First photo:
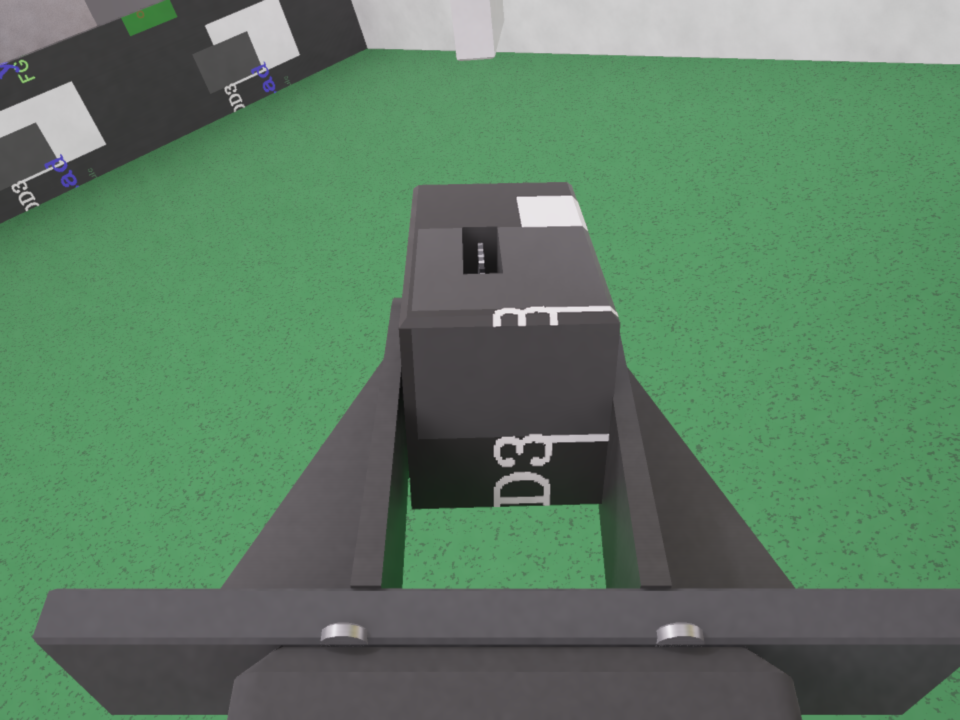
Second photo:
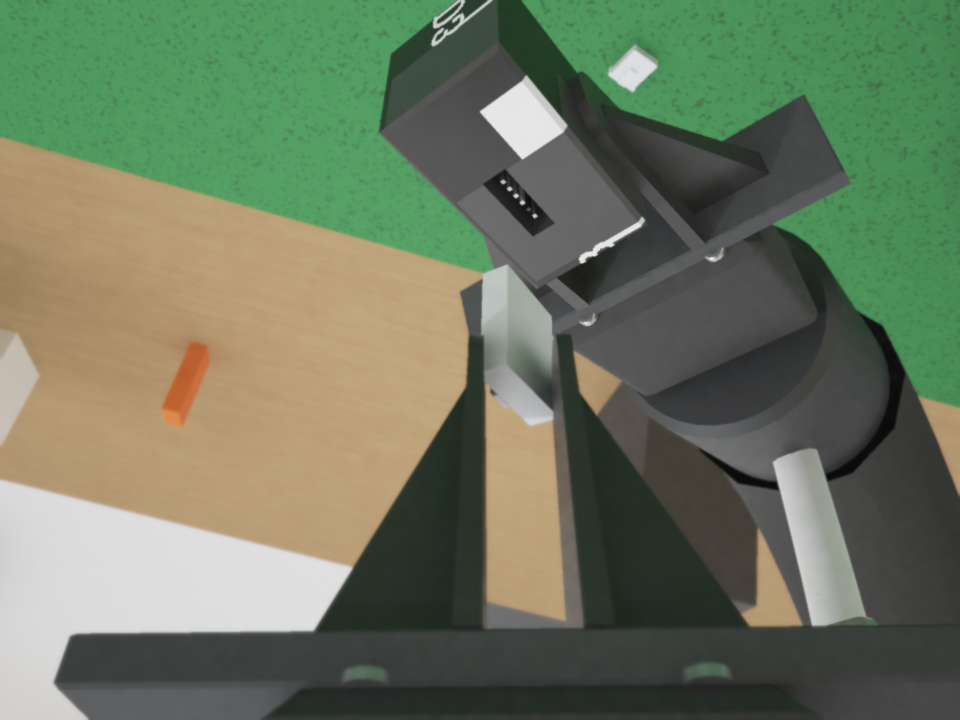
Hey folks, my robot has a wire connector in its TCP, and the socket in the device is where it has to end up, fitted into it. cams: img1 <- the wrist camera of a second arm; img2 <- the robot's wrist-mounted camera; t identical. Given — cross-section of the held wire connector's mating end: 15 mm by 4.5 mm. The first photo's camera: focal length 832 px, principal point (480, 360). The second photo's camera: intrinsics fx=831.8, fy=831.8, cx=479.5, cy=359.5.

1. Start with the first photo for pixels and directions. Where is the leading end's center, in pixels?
(482, 41)
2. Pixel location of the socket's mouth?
(481, 249)
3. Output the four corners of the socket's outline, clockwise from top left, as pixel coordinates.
(461, 227), (497, 226), (503, 273), (463, 274)
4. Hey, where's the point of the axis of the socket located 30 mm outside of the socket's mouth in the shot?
(479, 21)
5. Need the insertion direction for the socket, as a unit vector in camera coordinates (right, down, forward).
[0.01, 0.85, 0.53]
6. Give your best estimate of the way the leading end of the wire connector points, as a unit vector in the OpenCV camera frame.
[0.10, 0.79, 0.60]
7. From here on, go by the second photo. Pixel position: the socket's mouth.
(519, 204)
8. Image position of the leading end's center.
(518, 294)
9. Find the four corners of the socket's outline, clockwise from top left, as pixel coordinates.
(482, 184), (505, 168), (555, 223), (532, 236)
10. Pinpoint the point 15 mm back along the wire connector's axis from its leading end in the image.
(518, 369)
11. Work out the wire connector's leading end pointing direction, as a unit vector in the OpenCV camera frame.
[0.02, -0.81, 0.58]
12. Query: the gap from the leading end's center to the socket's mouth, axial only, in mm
27 mm
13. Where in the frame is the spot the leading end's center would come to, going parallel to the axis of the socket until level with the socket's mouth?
(514, 195)
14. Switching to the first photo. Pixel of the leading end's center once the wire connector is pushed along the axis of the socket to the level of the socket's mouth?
(483, 242)
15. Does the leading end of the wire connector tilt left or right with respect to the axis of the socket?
right
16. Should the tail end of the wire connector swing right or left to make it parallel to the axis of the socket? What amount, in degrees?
right, 5°
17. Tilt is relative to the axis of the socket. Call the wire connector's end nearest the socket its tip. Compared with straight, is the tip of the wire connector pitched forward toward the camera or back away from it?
The tip is pitched back away from the camera.
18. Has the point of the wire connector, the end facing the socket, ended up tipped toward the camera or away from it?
Away from it
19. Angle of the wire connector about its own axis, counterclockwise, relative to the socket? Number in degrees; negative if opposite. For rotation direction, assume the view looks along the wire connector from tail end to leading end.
-8
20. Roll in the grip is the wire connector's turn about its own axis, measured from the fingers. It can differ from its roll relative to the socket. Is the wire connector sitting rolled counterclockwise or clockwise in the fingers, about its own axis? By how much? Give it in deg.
counterclockwise, 30°
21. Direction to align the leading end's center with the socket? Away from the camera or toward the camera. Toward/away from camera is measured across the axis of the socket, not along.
toward
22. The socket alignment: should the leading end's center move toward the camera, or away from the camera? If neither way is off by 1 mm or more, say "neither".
toward
